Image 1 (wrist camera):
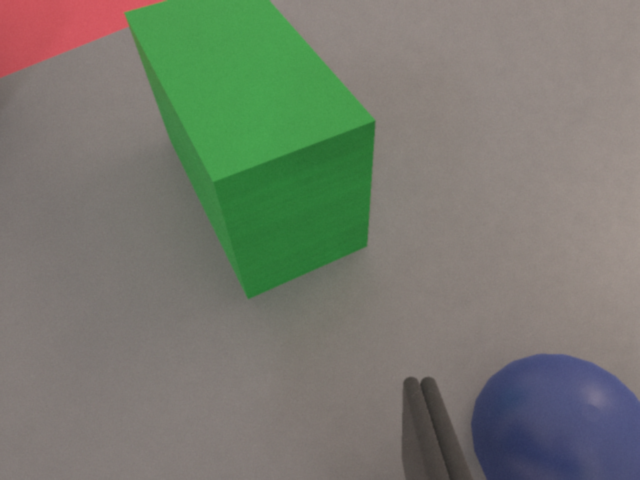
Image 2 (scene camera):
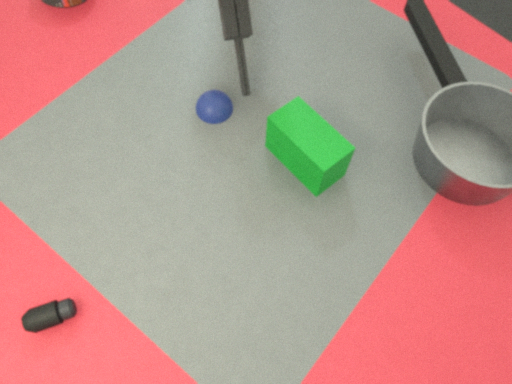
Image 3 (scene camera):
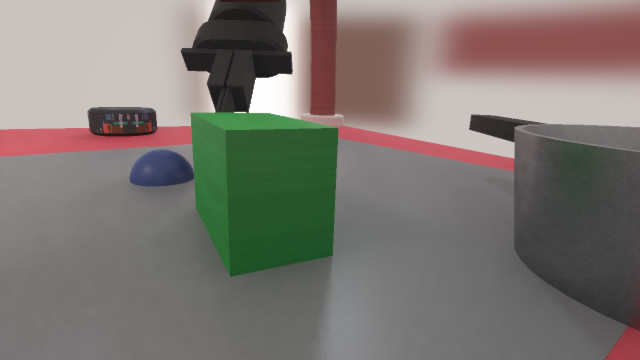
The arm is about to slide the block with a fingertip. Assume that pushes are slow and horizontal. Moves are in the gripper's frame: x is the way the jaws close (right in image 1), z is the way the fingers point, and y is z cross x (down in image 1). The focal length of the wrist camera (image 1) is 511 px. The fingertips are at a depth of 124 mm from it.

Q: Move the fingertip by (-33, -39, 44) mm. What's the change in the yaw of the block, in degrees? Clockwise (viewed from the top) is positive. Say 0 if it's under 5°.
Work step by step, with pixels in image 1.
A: The push goes from (417, 418) to (295, 227).
In image 1, it goes mostly up.
The center of mass is at (248, 132). Projected to the push's height, it's at (253, 157).
The push's line passes through the center of mass.
Pushing up, through the center of mass, slides it with almost no turn.
Answer: 0

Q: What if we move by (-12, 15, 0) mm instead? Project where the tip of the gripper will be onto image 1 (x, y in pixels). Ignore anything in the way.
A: (369, 473)

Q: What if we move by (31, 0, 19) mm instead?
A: (520, 381)

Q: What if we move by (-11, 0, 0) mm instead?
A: (371, 417)
